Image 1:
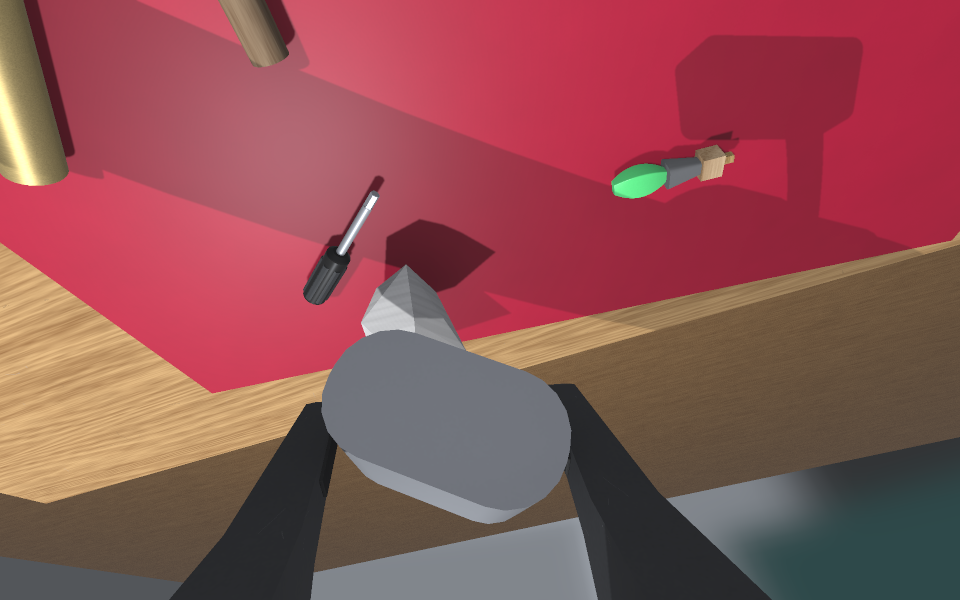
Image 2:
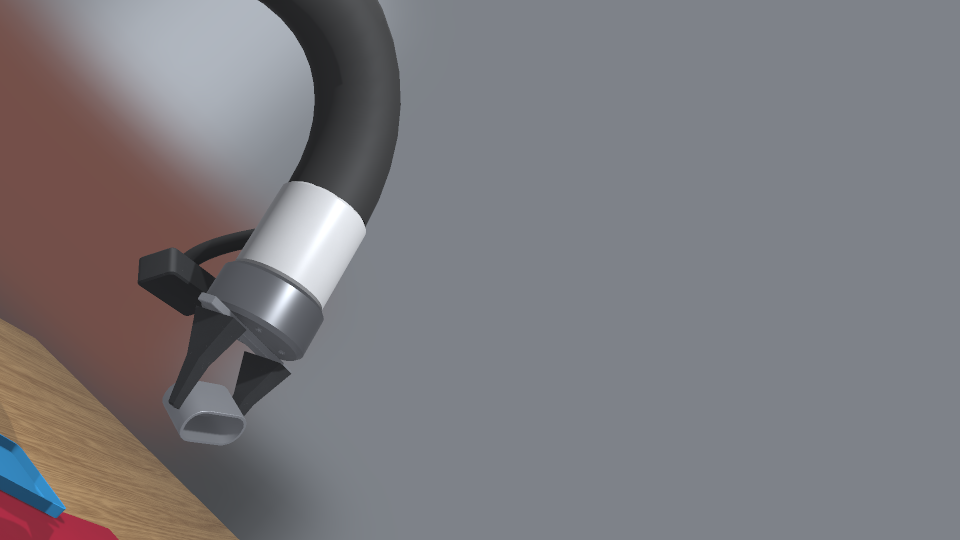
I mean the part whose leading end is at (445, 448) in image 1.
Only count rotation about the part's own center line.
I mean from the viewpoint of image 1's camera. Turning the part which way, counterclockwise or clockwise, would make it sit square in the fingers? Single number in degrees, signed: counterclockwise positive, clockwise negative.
24.5
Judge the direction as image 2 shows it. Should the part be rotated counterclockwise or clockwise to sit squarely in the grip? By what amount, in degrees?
24.5° clockwise
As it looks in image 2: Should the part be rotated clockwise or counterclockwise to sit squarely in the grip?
Clockwise
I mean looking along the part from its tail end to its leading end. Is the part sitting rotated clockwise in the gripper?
Yes
